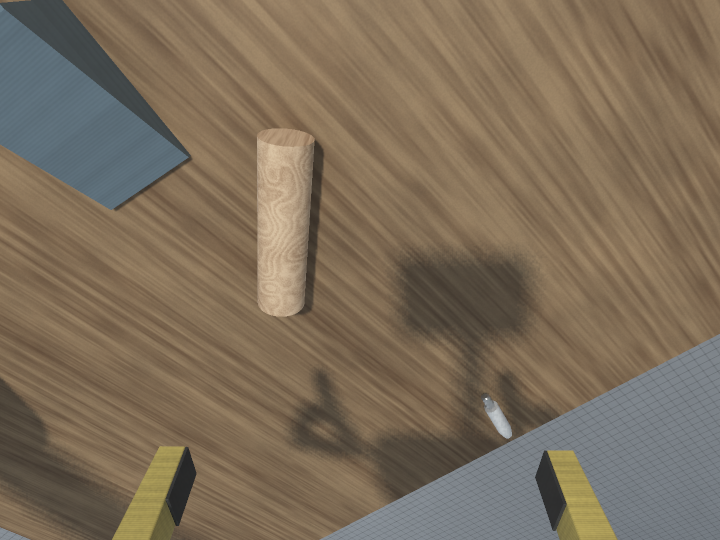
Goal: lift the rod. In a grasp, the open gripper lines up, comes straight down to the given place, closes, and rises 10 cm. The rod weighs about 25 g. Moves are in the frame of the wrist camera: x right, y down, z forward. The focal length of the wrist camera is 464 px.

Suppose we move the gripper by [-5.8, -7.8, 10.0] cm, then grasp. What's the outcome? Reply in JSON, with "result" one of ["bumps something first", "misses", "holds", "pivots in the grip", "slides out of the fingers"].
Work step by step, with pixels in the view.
Open fingertips: [149, 223] and [346, 224]
Their height above the table: 0.3 cm
Way in: clear.
The fingers overlap it by 2.2 cm from their tips.
Width at the pads: 2.4 cm
Once gripped, the pads press on it head-on.
Weight: about 25 g
Center of mass: [283, 228], 0.2 cm horizontally from the middle of where it's gripped
The pads can hold that.
Answer: {"result": "holds"}

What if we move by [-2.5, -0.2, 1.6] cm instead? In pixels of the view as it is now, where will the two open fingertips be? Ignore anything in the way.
[134, 433] and [442, 437]

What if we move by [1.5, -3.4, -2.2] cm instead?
[222, 357] and [636, 360]
